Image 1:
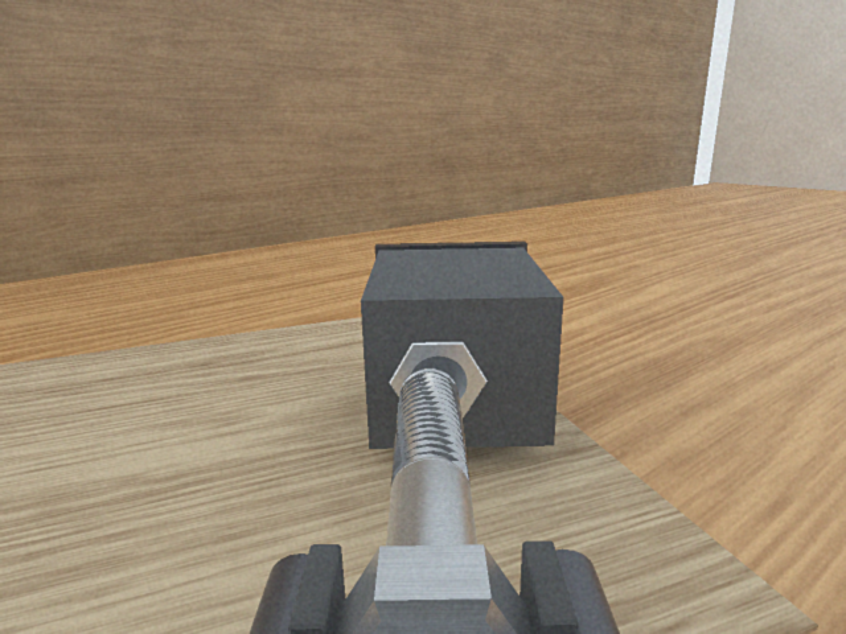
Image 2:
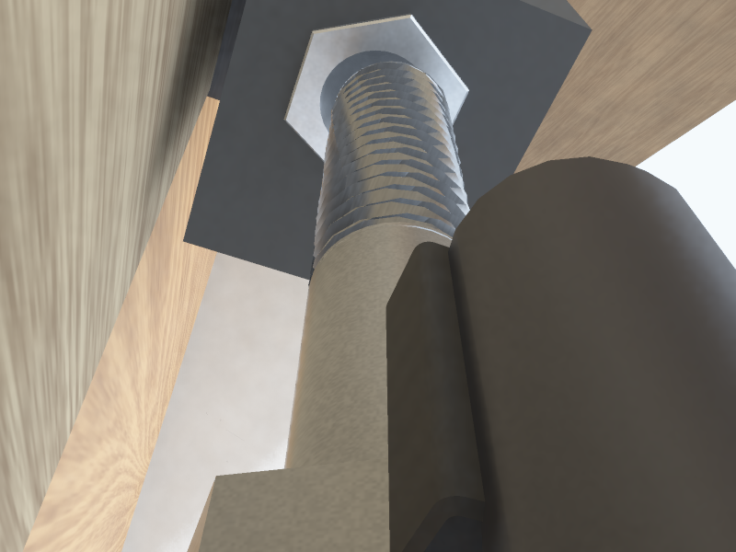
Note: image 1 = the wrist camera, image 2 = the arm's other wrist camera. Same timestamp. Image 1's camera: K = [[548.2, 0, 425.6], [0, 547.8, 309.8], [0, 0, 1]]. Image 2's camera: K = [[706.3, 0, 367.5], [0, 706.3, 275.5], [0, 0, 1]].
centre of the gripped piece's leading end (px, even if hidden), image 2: [389, 116]
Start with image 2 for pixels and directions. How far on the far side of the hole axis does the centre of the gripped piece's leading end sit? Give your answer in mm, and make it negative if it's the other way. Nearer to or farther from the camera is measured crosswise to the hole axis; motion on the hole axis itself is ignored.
-2.5
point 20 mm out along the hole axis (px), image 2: [374, 152]
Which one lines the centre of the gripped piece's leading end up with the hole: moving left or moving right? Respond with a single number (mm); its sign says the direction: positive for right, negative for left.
-2.6
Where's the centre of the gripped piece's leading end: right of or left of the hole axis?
right
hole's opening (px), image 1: [438, 382]
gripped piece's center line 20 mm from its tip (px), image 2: [391, 170]
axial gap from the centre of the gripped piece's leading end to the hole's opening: 11.4 mm
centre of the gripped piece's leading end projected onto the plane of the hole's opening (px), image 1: [428, 379]
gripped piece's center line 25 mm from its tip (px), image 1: [429, 434]
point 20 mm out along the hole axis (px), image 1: [439, 410]
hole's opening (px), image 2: [375, 105]
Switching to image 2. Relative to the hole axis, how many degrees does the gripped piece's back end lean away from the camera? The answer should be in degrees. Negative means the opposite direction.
0
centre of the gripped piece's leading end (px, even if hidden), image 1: [429, 394]
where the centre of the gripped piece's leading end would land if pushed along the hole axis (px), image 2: [389, 92]
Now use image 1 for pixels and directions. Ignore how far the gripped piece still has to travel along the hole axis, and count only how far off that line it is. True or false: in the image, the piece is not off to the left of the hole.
False
